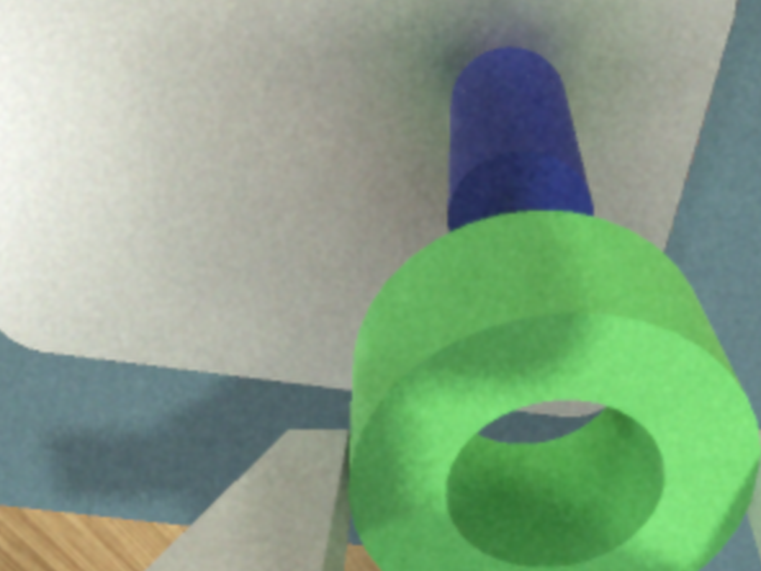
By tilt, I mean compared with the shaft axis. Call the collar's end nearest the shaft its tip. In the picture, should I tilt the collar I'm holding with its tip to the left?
No
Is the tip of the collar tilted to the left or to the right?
The tip is tilted to the left.
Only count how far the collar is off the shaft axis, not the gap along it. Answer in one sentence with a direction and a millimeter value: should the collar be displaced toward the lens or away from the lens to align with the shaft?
It should be displaced 11 mm toward the lens.
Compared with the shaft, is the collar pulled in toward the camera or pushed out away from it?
Pushed out
